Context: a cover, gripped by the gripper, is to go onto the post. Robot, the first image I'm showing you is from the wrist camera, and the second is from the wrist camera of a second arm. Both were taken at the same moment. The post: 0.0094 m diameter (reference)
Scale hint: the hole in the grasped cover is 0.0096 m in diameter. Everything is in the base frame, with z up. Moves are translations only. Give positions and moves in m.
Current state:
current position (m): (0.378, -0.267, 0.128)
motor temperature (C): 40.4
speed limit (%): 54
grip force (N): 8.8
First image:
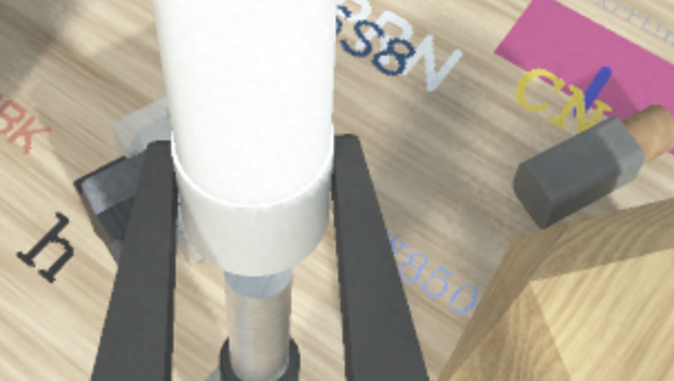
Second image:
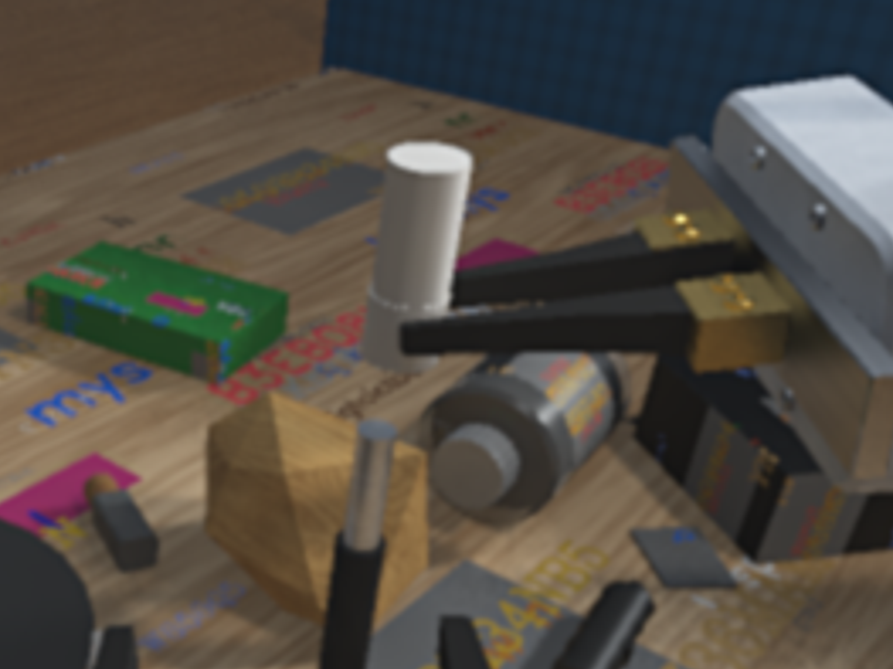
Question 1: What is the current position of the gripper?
(0.378, -0.267, 0.128)
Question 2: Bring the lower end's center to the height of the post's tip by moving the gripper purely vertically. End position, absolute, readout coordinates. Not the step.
(0.378, -0.267, 0.108)
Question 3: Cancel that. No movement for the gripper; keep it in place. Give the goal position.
(0.378, -0.267, 0.128)
